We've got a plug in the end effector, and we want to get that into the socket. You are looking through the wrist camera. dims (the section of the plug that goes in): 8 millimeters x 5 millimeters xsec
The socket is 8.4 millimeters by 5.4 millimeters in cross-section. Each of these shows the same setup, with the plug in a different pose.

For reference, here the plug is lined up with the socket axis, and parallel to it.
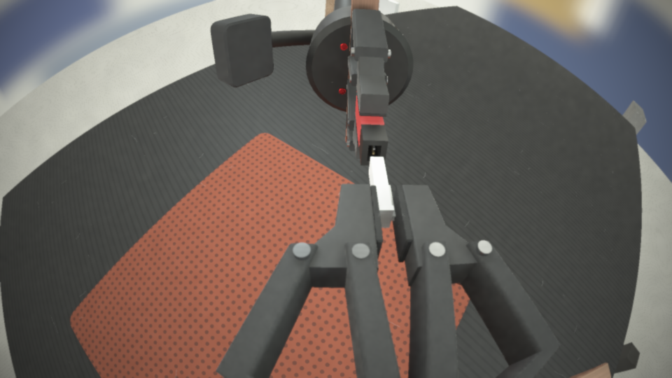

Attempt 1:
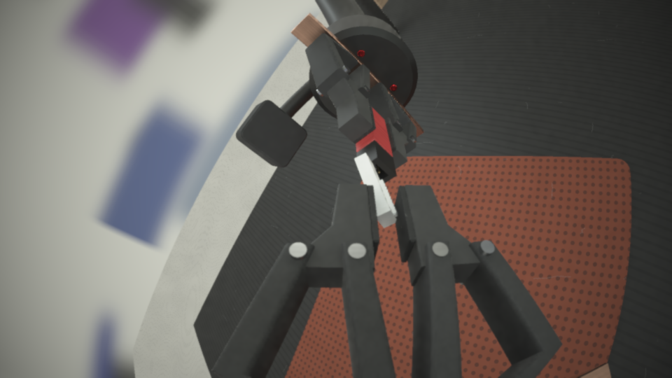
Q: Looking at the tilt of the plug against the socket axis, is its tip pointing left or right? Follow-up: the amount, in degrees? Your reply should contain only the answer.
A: 13° left
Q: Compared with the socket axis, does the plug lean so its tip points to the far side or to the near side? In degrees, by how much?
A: 9° to the near side
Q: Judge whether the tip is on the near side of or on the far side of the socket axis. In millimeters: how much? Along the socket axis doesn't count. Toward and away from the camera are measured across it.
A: 8.4 mm to the near side
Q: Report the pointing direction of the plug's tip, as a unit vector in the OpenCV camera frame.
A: [-0.22, -0.76, 0.61]
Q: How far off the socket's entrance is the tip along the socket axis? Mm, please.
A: 1.3 mm

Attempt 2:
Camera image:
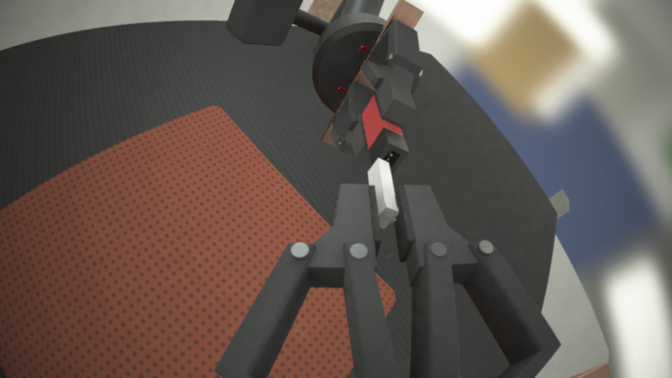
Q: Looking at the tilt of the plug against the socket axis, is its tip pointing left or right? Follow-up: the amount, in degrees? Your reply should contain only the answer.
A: 2° right
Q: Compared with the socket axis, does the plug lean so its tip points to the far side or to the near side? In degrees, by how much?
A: 2° to the far side
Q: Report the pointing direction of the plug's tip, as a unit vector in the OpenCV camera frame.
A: [0.03, -0.66, 0.75]
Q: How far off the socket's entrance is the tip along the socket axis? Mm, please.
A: 3.5 mm

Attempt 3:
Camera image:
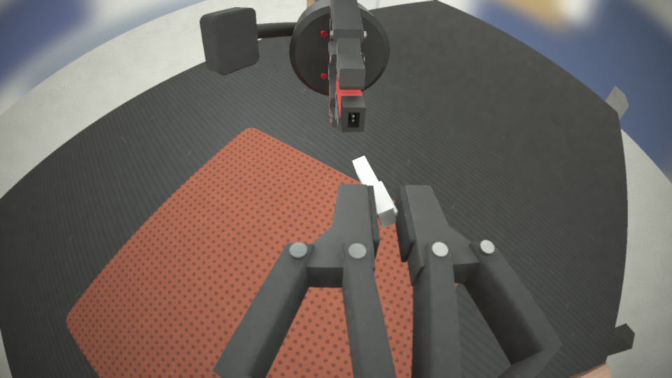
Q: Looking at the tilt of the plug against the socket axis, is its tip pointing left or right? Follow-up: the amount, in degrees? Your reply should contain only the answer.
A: 12° left
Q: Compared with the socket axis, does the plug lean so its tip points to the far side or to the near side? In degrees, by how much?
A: 3° to the near side
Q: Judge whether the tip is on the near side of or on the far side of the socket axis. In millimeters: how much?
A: 3.9 mm to the far side
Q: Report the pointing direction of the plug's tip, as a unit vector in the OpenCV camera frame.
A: [-0.27, -0.69, 0.67]
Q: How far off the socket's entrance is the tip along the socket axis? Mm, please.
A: 27.4 mm

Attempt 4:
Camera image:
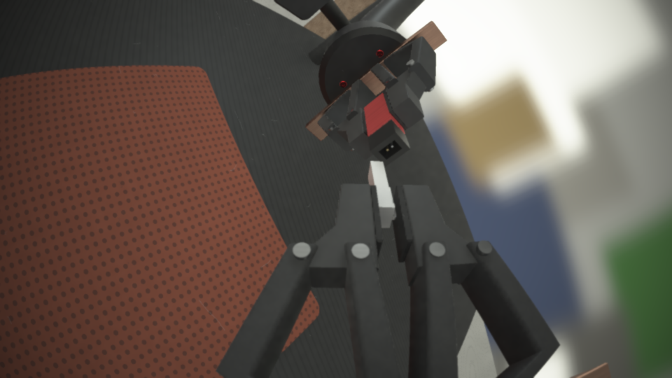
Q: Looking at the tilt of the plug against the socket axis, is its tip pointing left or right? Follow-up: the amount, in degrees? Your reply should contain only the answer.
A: 2° left
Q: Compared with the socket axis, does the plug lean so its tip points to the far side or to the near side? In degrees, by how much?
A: 0°
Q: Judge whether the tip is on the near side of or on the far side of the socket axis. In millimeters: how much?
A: 4.1 mm to the far side
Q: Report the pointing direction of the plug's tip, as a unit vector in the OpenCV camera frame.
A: [0.00, -0.62, 0.78]
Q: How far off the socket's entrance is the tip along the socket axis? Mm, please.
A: 5.6 mm

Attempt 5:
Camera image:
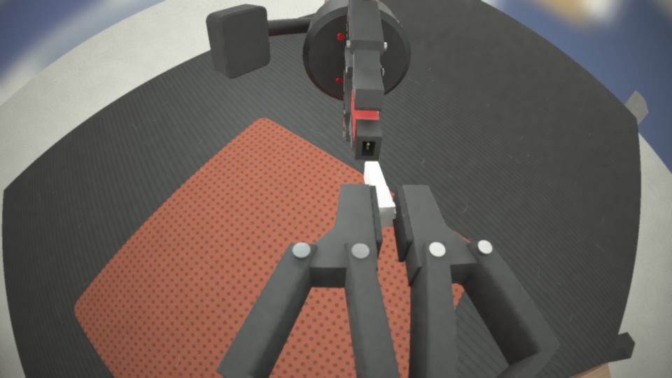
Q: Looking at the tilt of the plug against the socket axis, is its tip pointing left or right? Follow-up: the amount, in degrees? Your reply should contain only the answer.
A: 7° left
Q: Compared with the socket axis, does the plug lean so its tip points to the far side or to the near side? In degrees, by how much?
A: 10° to the far side
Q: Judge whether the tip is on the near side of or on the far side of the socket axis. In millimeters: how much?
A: 2.4 mm to the far side
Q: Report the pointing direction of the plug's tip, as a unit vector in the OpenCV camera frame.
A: [-0.08, -0.62, 0.78]
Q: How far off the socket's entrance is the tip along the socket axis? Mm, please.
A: 10.2 mm
